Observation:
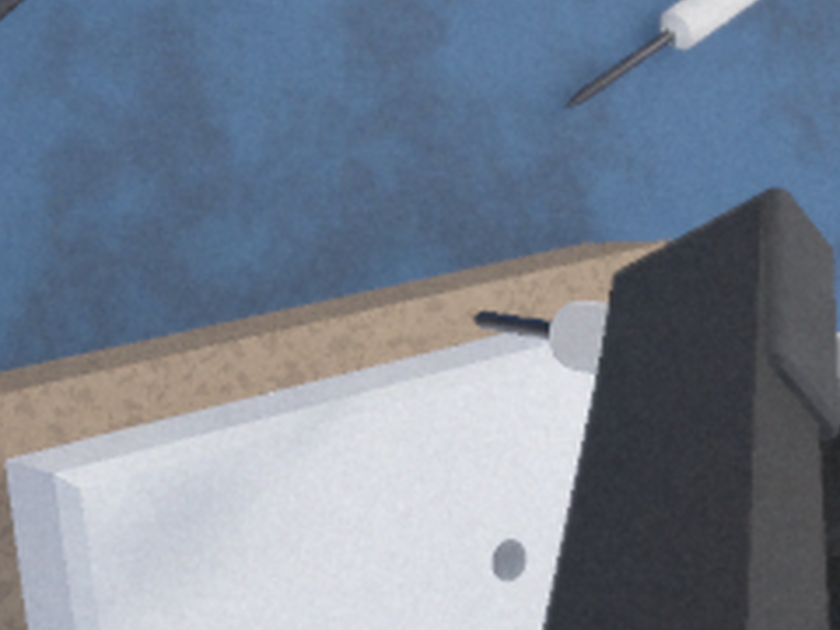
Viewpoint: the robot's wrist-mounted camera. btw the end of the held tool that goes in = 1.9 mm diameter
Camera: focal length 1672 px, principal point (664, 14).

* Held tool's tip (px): (472, 318)
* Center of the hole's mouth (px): (509, 560)
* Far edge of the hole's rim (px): (526, 562)
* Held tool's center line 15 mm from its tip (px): (540, 329)
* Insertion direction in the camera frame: [-0.61, 0.13, 0.79]
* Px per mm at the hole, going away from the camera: 7.9
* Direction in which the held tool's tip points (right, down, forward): [-0.53, 0.08, 0.85]
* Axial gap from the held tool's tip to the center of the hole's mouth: 6.0 mm
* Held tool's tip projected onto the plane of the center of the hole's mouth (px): (443, 317)
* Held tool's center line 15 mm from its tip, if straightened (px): (553, 320)

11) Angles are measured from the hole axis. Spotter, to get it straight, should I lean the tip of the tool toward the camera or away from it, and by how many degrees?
Toward the camera, 5°

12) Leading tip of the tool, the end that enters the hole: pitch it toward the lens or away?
Toward the lens

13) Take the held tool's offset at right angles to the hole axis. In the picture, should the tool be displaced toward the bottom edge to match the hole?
Yes

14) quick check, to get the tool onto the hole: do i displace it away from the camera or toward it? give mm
away from the camera, 12.9 mm

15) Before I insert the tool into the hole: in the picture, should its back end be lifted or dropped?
Lifted

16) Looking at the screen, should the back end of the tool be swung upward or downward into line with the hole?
upward
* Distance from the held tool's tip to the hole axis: 26.9 mm
